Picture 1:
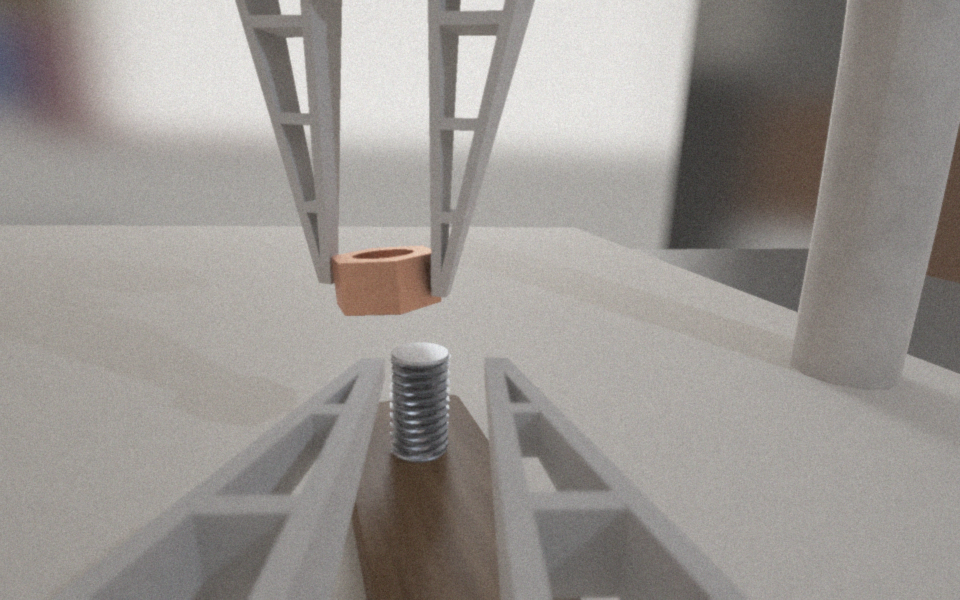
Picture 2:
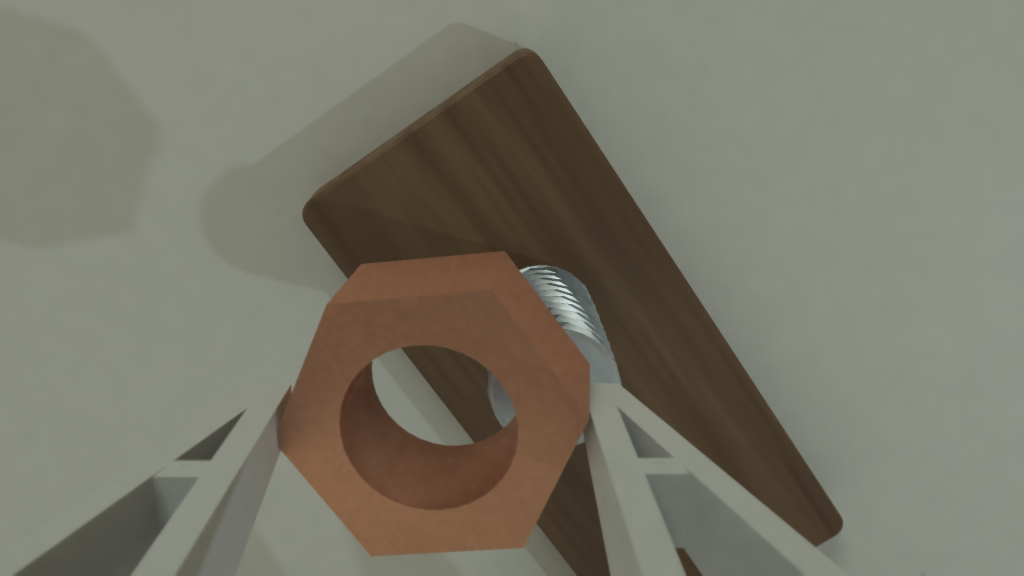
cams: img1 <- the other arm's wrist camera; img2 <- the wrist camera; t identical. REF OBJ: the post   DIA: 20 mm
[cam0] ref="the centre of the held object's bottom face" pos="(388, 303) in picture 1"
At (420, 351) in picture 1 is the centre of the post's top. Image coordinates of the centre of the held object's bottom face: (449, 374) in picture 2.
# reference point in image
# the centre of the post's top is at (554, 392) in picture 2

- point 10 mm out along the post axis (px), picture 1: (420, 322)
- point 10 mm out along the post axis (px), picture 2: (560, 421)
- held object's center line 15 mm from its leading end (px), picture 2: (431, 422)
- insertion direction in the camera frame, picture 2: [-0.03, -0.30, 0.95]
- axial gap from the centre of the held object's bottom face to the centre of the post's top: 12.5 mm
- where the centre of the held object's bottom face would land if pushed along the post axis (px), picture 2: (452, 340)
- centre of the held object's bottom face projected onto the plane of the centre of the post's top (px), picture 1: (388, 338)

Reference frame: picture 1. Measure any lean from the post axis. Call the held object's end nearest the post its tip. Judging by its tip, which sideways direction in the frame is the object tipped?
Right

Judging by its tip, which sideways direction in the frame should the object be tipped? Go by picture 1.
Left

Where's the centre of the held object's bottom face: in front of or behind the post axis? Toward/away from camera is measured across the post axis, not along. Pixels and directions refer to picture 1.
behind

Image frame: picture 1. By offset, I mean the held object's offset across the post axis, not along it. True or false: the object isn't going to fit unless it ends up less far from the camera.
True

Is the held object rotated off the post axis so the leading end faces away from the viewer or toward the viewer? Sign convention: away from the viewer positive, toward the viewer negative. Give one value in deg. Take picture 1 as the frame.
-3

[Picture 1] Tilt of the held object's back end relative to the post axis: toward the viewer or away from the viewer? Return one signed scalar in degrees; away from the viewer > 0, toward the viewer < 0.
3

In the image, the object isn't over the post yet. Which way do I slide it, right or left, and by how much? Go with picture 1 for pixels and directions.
Right, 10.5 mm

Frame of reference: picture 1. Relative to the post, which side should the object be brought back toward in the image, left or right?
Right

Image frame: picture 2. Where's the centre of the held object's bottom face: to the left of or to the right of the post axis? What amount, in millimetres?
left, 14.4 mm

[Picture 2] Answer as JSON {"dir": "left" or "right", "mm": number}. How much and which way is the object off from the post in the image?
{"dir": "left", "mm": 14.4}
